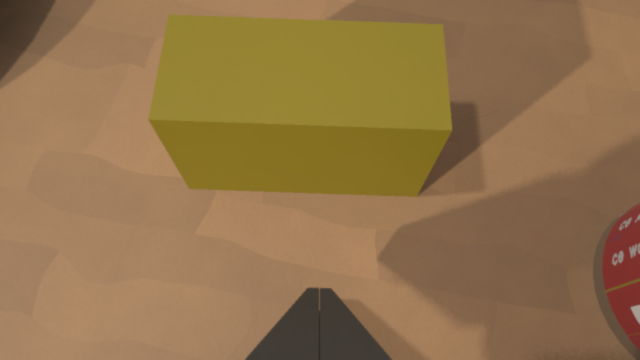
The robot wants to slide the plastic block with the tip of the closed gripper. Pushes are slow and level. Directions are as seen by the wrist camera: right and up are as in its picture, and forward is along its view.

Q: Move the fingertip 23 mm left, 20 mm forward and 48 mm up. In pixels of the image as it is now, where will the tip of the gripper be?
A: [239, 109]

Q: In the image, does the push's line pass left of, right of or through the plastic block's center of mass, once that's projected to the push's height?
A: Left of it

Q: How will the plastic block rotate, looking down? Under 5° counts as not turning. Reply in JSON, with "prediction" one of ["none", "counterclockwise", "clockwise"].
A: {"prediction": "clockwise"}

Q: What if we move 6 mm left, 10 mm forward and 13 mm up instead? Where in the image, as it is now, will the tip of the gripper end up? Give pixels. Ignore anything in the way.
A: [295, 236]

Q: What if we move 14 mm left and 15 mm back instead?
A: [254, 311]

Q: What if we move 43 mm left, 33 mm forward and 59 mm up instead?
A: [181, 79]
